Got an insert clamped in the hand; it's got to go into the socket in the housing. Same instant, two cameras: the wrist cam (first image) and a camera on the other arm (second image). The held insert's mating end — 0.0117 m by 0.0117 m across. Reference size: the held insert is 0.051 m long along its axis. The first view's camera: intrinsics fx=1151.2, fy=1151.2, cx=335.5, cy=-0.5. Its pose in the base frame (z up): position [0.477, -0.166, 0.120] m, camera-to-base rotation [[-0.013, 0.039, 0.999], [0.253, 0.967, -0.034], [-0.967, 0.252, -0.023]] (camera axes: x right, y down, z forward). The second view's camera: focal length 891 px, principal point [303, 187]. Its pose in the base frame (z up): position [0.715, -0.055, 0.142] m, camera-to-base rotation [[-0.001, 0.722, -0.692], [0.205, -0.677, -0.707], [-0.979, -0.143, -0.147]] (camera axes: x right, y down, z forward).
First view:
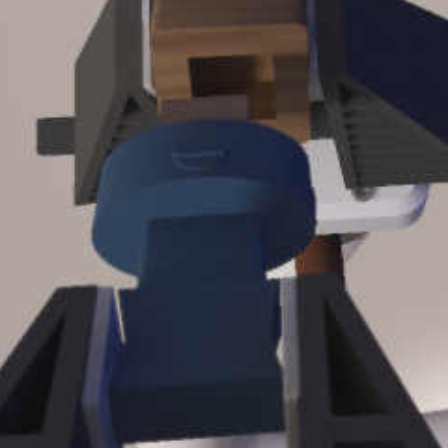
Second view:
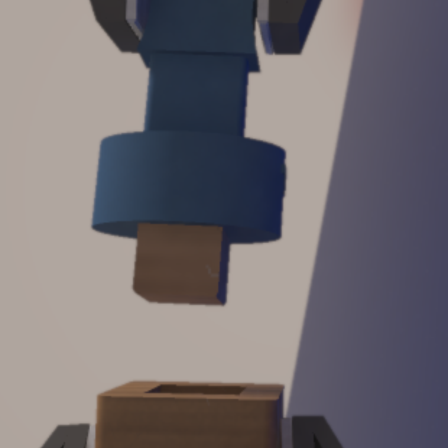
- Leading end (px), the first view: [207, 130]
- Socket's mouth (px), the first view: [232, 89]
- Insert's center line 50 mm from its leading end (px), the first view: [199, 404]
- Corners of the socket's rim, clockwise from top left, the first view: [187, 57], [272, 53], [276, 119], [194, 123]
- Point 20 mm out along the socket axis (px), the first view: [230, 180]
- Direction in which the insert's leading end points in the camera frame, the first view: [-0.08, -0.45, 0.89]
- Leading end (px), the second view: [181, 299]
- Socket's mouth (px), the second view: [198, 389]
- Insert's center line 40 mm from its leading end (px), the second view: [202, 38]
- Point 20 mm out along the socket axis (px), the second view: [203, 243]
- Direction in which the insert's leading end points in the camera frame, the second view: [-0.05, 0.97, -0.25]
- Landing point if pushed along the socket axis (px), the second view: [177, 387]
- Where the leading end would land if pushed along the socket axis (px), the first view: [210, 77]

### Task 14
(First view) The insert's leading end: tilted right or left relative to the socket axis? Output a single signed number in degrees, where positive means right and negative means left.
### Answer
-1

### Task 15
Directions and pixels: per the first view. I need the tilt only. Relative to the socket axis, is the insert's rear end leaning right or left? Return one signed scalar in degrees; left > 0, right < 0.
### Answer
-1

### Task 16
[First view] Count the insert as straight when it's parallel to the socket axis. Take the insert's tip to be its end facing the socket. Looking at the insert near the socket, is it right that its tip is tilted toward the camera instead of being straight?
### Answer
No

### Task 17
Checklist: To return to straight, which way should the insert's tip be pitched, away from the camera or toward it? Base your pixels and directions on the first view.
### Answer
The tip should be pitched 7° toward the camera.

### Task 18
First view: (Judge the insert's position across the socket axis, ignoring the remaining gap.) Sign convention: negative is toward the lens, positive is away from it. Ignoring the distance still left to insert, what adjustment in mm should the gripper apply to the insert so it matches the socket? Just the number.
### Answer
2.1

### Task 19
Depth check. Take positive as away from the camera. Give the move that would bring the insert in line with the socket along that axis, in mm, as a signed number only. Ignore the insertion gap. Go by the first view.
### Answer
+2.1

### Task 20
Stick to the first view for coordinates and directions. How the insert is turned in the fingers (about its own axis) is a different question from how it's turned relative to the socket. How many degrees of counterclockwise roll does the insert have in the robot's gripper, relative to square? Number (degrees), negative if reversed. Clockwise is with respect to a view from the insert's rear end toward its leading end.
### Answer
0
